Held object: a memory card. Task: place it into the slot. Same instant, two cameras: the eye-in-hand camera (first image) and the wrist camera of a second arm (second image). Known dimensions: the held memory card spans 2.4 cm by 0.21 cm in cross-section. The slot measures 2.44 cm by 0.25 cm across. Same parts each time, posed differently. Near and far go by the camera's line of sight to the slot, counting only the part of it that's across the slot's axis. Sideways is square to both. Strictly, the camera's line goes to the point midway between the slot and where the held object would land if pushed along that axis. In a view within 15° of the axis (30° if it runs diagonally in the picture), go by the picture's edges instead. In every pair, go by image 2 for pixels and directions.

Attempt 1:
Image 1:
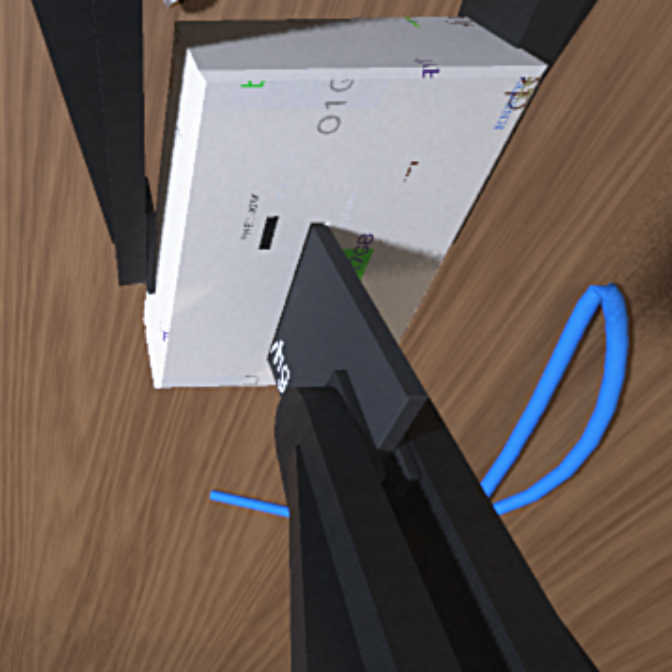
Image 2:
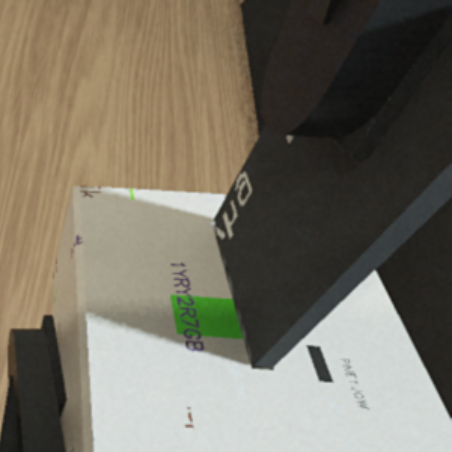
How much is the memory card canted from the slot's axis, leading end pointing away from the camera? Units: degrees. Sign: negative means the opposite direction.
0.0
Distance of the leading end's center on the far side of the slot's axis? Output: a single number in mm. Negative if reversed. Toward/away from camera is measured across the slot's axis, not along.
0
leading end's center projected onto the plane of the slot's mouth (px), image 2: (239, 286)
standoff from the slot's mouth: 0 mm

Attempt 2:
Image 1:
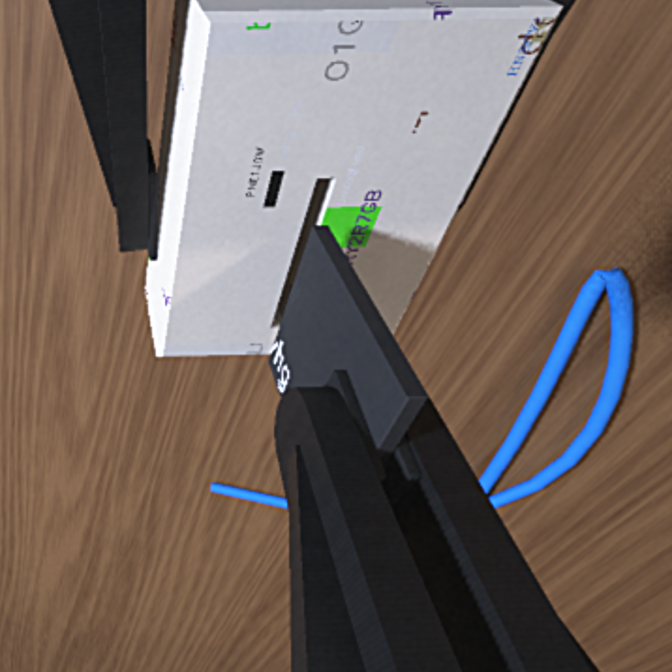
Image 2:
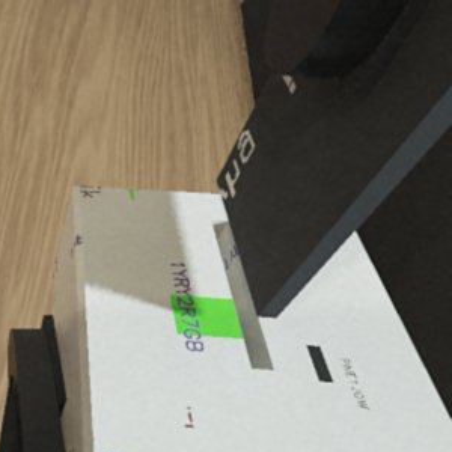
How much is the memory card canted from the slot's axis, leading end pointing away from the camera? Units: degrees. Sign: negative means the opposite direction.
0.0
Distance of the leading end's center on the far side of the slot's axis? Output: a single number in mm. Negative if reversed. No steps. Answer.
4
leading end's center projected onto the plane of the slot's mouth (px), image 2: (231, 258)
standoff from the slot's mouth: 3 mm

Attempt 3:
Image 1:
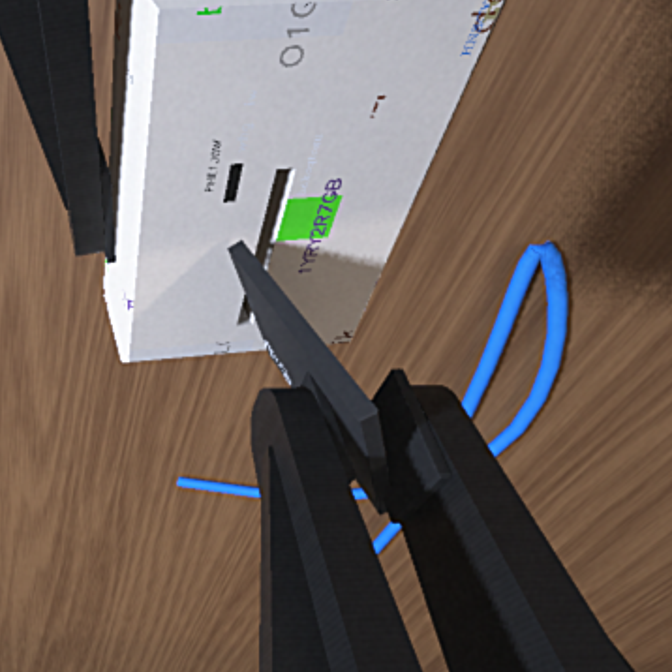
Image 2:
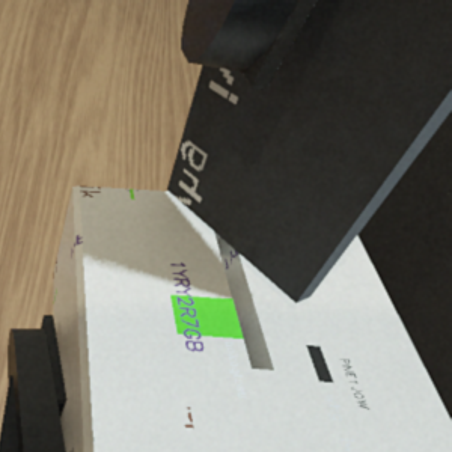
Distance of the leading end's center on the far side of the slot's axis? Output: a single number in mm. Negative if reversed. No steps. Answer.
6
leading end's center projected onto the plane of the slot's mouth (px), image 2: (225, 246)
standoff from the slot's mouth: 1 mm

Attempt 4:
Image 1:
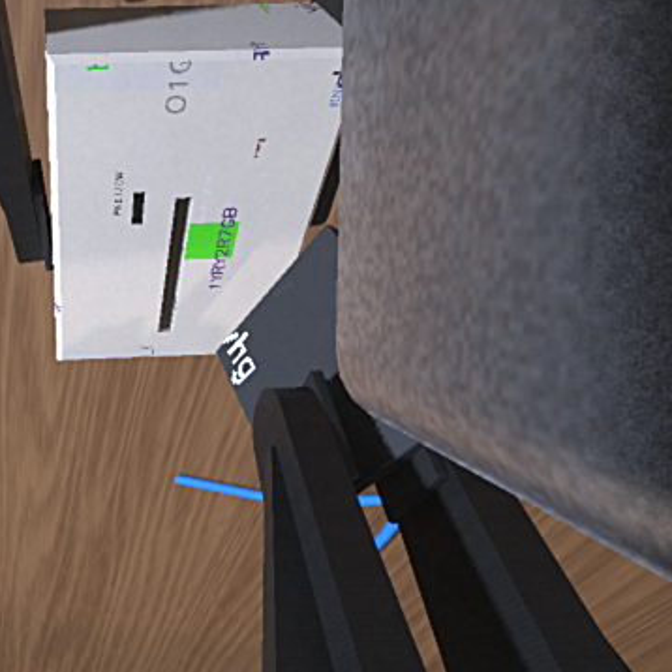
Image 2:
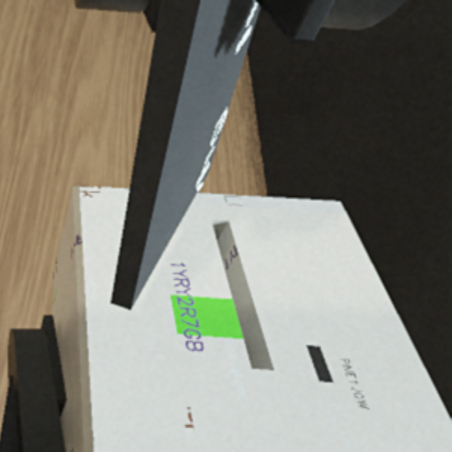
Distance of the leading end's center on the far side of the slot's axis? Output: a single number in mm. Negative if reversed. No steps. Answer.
-8
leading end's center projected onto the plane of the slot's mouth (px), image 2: (138, 289)
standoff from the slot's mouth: 9 mm
